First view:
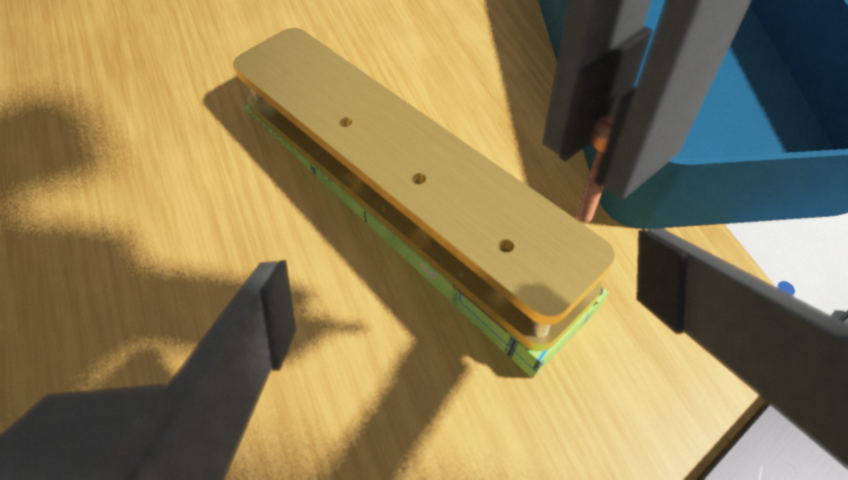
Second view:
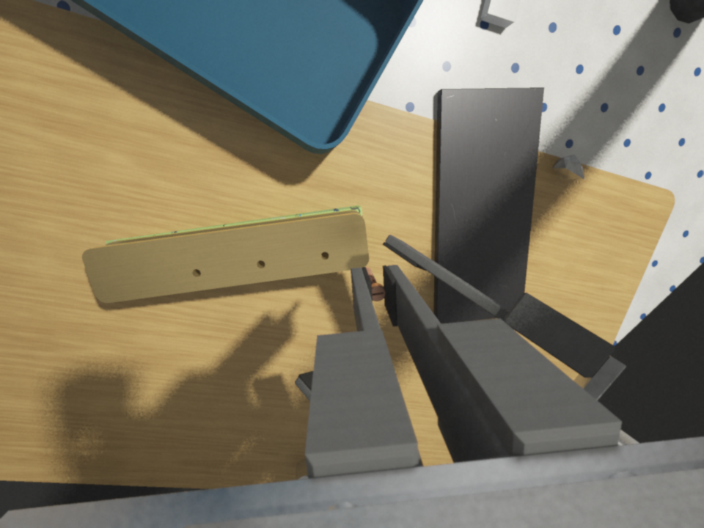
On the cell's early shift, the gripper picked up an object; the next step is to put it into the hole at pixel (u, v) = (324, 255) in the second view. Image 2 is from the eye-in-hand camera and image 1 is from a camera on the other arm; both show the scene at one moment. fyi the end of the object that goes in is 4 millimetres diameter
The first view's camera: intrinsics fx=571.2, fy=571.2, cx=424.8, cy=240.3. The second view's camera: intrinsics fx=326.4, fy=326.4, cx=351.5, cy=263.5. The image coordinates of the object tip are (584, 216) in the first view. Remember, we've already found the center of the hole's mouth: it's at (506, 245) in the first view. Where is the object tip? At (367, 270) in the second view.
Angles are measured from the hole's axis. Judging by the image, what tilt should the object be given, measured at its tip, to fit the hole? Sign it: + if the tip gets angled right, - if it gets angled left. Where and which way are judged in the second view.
2°
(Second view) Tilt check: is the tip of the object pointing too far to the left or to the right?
left
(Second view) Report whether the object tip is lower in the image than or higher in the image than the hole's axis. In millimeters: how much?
1 mm higher
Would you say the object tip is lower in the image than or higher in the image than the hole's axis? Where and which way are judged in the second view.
Higher
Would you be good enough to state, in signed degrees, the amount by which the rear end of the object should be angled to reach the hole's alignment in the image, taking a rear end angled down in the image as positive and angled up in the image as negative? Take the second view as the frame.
-2°
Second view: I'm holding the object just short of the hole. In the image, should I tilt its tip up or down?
Down
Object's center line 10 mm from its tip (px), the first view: (592, 192)
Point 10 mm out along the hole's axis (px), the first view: (508, 227)
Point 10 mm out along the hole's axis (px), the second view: (324, 259)
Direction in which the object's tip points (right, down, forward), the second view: [-0.10, -0.30, 0.95]
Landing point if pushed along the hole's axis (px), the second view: (360, 253)
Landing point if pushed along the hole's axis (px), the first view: (560, 292)
